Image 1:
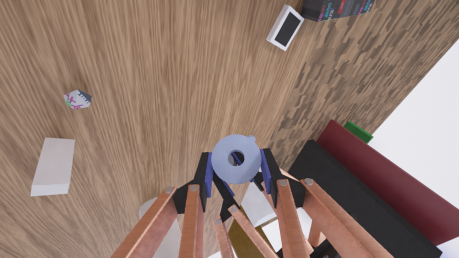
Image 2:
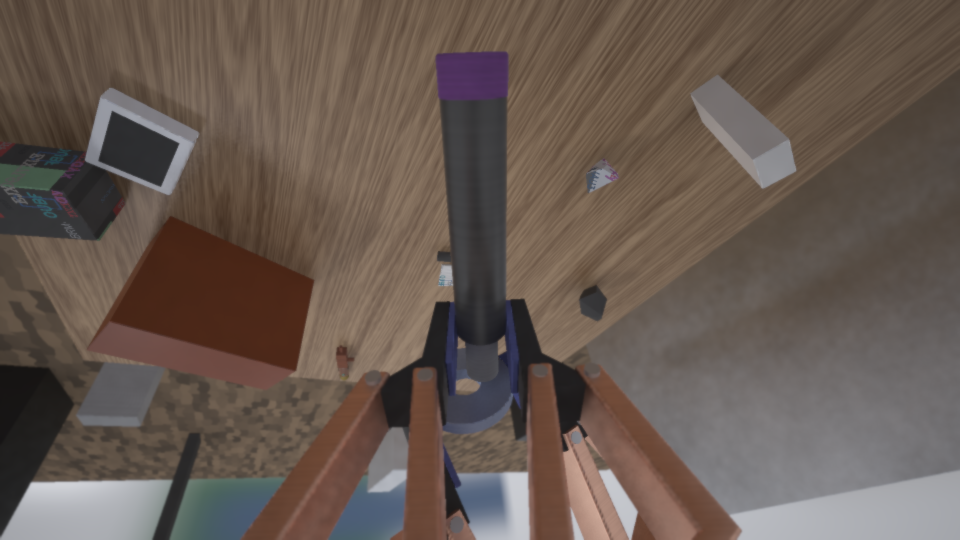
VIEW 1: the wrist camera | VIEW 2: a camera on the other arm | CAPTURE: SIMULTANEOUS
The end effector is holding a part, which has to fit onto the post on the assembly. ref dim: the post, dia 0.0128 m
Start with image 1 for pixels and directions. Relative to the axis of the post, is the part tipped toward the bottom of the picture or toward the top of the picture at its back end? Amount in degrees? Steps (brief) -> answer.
Leading end at (236, 159)
10 mm back along its center line: (236, 156)
If it were straight, that would be at (236, 157)
The difference has a component of 0.6 px toward the top of the picture
At about 1.32 px/mm, that's 0.6 / 1.32 = 0.5 mm
Its back end leans asin(0.5 / 10) = 3° that way, so its leading end points toward the bottom of the picture
Answer: 3° up

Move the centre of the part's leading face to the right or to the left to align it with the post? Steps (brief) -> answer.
Leading end at (236, 159), post at (226, 161)
Gap along the axis ≈ 1.8 mm
Pushed straight on, it lands at (236, 159)
Its miss has a component of 10.2 px to the right
Scale that way ≈ 1.23 px/mm
Offset = 10.2 / 1.23 = 8.3 mm
Answer: left

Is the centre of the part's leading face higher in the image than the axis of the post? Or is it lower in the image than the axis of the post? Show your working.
Leading end at (236, 159), post at (226, 161)
Gap along the axis ≈ 1.8 mm
Pushed straight on, it lands at (236, 159)
Its miss has a component of 1.3 px toward the top of the picture
Scale that way ≈ 1.23 px/mm
Offset = 1.3 / 1.23 = 1.1 mm
Answer: higher

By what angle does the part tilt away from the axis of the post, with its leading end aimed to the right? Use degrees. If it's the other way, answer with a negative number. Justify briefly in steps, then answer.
Leading end at (236, 159)
10 mm back along its center line: (236, 156)
If it were straight, that would be at (236, 157)
The difference has a component of 0.5 px to the left
At about 1.33 px/mm, that's 0.5 / 1.33 = 0.4 mm
Its back end leans asin(0.4 / 10) = 2° that way, so its leading end points to the right
Answer: 2
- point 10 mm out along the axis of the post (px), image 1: (225, 158)
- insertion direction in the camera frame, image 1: [0.01, 0.34, 0.94]
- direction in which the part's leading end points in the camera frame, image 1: [0.05, 0.38, 0.92]
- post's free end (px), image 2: (482, 370)
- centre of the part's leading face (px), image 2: (464, 381)
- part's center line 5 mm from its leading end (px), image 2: (465, 390)
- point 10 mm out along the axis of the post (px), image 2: (483, 388)
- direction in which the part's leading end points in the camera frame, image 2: [-0.03, -0.84, -0.54]
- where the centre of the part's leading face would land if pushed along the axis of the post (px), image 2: (464, 378)

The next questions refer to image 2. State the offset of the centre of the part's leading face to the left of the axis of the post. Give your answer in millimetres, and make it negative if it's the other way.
7.5

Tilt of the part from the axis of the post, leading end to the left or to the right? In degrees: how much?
0°
